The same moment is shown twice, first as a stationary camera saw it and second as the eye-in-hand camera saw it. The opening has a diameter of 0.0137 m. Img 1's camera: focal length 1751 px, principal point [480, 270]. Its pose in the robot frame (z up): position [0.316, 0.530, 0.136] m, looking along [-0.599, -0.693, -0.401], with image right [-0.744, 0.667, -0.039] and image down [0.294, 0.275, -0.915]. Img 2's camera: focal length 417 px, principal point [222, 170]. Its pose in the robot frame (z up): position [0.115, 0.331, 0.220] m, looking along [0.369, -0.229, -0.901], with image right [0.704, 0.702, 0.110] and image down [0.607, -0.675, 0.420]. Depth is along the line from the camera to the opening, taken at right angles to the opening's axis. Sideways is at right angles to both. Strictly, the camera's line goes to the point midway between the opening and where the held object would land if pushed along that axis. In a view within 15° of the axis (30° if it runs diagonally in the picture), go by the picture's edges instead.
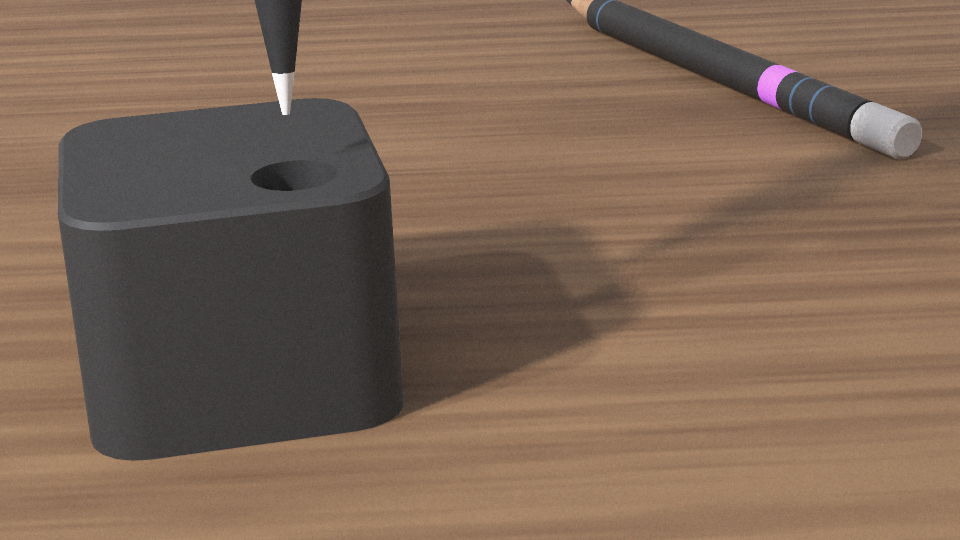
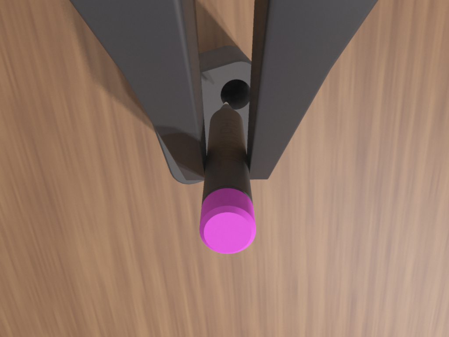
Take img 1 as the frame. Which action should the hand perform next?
Swing the held marker's back end 6 degrees closer to the camera, pivoting on its leading end. Shift the held marker 5.5 mm closer to the camera. Then push it straight in.
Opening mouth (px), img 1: [294, 175]
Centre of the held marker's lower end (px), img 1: [286, 114]
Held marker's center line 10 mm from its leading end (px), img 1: [281, 51]
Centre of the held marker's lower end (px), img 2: [226, 103]
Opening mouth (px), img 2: [235, 94]
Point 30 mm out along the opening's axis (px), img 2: [246, 115]
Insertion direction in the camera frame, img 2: [-0.11, -0.42, 0.90]
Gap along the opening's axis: 8.4 mm
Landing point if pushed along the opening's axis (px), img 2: [223, 98]
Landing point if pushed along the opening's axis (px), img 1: [290, 163]
